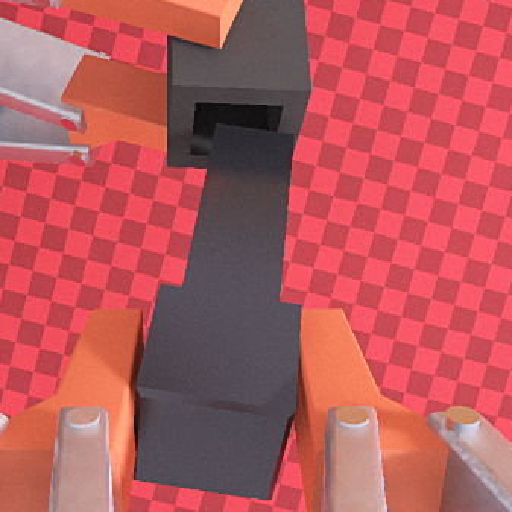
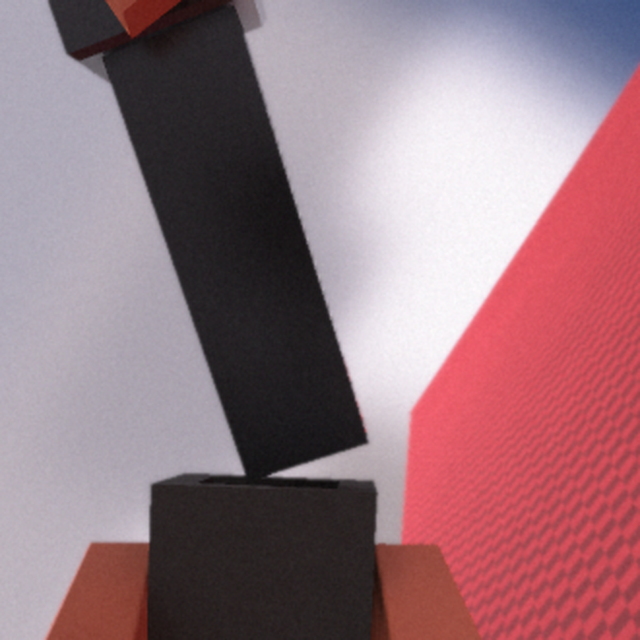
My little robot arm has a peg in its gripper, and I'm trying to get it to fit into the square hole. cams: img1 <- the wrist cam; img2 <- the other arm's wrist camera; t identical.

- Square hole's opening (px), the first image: (234, 131)
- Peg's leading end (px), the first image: (250, 161)
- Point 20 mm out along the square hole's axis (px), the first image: (238, 207)
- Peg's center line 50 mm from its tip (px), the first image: (227, 314)
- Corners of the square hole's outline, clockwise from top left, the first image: (195, 102), (283, 105), (270, 157), (190, 155)
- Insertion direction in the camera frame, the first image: [-0.02, -0.91, 0.41]
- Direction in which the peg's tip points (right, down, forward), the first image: [0.11, -0.71, 0.70]
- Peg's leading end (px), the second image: (308, 450)
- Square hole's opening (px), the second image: (271, 481)
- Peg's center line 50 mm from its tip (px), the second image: (192, 94)
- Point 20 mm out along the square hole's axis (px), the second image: (277, 337)
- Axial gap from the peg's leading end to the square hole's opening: 4.5 mm
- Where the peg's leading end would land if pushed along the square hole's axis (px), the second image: (307, 481)
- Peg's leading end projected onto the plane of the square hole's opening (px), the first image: (249, 145)
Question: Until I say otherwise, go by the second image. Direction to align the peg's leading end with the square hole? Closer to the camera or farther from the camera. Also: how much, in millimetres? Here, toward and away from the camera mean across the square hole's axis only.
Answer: Closer, 3.6 mm
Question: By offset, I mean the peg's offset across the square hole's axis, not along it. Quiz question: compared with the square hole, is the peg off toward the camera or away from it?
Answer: Away from it
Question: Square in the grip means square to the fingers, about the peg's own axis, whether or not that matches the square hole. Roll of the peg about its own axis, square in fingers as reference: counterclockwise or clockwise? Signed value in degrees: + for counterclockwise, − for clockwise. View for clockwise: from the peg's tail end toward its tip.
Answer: -6
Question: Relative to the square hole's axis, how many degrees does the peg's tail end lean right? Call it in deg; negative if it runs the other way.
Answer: -20
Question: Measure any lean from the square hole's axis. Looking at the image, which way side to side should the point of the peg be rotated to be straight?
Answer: Left
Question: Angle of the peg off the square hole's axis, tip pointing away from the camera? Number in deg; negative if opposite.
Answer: 9
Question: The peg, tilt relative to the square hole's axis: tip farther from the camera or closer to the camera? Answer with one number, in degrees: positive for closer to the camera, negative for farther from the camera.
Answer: -9
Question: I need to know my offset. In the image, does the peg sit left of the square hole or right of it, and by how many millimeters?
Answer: Right of it, 5.1 mm
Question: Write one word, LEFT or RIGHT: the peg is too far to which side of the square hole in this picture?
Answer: RIGHT
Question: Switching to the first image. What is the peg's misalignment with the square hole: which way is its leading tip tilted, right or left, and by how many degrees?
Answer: Right, 7 degrees
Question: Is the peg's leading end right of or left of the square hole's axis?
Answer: Right
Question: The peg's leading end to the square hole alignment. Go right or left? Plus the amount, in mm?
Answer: Left, 3.1 mm
